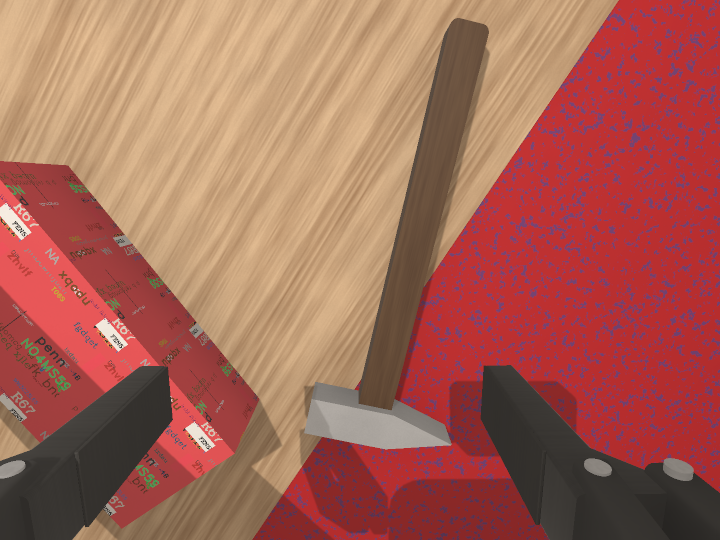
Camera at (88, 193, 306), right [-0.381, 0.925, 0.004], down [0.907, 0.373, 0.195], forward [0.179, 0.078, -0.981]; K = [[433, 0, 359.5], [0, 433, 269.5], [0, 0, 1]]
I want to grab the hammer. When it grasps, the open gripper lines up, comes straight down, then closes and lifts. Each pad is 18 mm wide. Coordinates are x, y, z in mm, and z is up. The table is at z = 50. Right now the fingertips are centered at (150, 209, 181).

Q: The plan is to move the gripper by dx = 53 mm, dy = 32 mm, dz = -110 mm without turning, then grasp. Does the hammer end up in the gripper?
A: No

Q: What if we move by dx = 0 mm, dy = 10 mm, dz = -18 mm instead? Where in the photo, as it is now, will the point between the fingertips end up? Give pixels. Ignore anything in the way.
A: (355, 378)

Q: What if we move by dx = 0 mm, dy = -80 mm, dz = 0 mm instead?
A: (75, 298)
